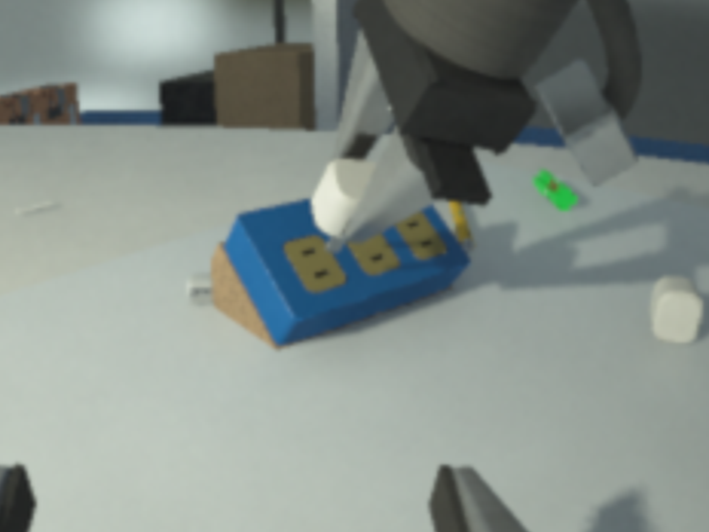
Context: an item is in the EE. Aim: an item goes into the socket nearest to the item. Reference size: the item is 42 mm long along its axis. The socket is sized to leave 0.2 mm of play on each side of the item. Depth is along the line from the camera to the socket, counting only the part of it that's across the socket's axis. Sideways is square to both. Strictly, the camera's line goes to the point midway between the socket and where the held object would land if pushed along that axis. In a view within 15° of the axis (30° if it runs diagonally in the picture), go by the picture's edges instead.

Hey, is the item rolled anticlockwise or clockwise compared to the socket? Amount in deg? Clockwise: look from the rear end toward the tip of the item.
Unclear from this view: probably between 45° clockwise and 13° clockwise. I'd look again from closer, or from another side.
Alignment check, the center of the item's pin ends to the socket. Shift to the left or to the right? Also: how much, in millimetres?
0.5 mm right
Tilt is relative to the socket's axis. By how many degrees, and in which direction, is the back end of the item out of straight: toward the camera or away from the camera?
5°, toward the camera
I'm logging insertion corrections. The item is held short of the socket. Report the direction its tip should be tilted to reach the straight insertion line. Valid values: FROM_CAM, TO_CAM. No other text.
TO_CAM
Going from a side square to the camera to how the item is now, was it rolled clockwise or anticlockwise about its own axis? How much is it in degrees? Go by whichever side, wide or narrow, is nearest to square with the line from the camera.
Unclear from this view: probably between 9° anticlockwise and 41° anticlockwise. A closer look or another angle would help.
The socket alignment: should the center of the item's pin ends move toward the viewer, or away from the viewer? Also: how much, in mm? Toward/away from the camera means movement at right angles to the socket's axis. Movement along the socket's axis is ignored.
1.1 mm away
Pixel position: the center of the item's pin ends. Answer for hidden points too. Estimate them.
(329, 238)
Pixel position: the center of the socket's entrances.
(315, 262)
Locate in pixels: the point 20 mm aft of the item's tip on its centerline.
(344, 212)
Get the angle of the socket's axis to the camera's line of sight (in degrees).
42
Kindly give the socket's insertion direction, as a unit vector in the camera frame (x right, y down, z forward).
[-0.28, 0.57, 0.78]
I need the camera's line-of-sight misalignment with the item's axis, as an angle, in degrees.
40
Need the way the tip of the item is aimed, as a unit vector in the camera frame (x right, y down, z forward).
[-0.22, 0.53, 0.82]
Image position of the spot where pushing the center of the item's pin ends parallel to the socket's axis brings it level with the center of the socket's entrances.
(313, 263)
